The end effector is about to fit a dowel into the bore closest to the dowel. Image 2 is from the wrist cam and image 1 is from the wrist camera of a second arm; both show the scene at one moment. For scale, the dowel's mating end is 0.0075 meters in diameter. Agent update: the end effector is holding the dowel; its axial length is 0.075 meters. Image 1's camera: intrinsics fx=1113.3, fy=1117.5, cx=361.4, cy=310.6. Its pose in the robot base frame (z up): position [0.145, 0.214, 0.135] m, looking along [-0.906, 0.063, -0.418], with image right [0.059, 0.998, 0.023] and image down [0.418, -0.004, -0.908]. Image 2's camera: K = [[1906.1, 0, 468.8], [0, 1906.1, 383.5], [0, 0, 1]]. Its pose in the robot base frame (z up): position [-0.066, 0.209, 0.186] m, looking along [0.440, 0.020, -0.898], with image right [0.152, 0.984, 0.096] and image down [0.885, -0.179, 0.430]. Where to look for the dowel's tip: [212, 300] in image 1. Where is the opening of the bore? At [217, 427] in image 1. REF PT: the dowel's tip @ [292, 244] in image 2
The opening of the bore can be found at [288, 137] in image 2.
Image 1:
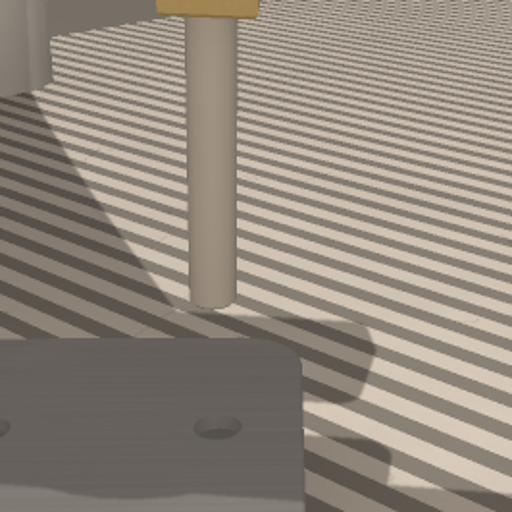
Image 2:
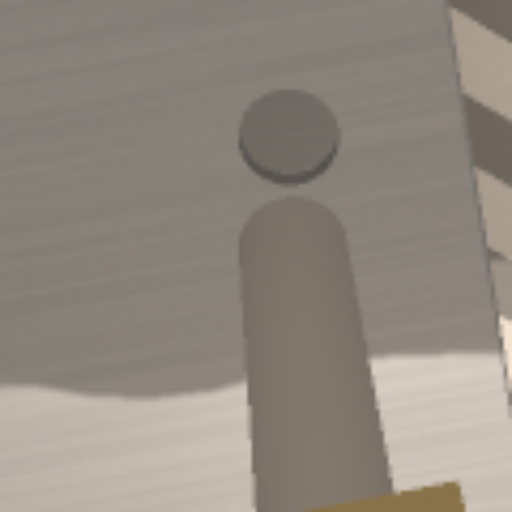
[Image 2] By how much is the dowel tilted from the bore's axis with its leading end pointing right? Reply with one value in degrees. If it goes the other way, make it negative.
-2
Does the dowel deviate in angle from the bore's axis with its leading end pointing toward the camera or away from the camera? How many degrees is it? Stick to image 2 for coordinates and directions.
2 deg toward
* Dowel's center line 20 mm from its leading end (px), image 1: [212, 181]
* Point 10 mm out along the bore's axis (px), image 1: [215, 374]
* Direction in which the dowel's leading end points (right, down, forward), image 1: [-0.05, 0.89, 0.45]
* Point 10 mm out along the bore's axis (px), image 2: [290, 178]
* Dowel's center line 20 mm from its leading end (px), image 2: [309, 375]
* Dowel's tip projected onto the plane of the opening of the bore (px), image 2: [288, 138]
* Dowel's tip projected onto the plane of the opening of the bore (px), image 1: [217, 427]
